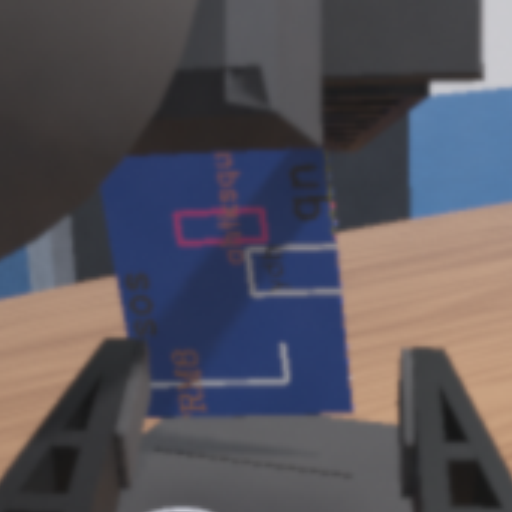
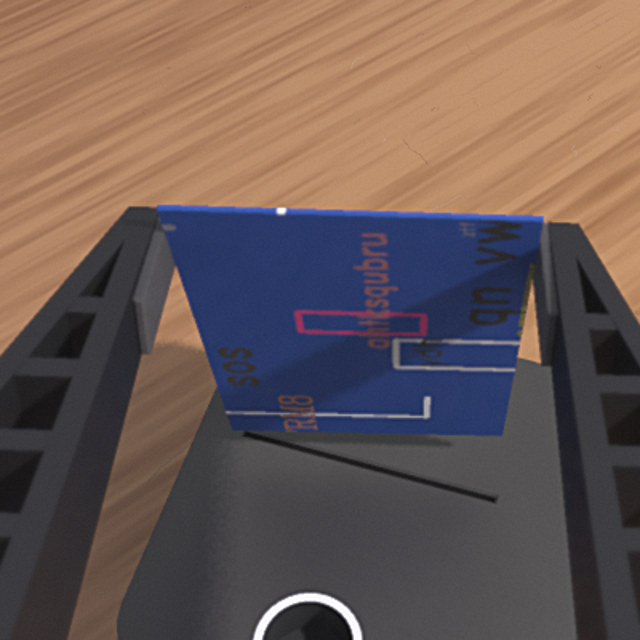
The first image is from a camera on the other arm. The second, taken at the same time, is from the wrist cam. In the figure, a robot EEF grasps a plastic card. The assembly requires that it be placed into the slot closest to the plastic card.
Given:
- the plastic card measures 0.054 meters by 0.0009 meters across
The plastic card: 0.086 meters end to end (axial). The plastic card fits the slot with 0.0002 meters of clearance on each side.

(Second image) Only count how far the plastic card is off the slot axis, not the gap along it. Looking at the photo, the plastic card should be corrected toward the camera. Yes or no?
Yes
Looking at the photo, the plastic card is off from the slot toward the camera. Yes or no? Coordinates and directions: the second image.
No
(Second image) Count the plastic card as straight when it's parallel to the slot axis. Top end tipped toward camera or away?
toward
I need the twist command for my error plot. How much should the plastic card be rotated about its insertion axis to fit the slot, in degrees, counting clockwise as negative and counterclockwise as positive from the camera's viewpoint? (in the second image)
-14°
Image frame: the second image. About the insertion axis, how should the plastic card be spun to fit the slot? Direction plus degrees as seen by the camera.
CW 14°
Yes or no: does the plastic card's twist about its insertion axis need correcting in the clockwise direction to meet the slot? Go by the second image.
Yes
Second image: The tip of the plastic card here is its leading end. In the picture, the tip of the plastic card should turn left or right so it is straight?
left
